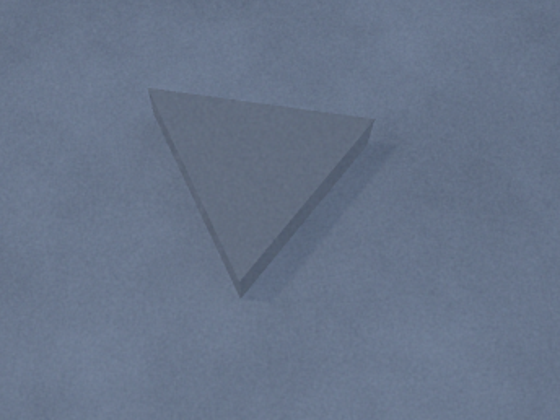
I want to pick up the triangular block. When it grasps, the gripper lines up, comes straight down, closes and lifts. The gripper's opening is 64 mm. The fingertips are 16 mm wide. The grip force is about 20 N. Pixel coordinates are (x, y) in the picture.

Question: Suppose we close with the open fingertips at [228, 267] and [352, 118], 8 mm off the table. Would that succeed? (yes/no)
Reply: no
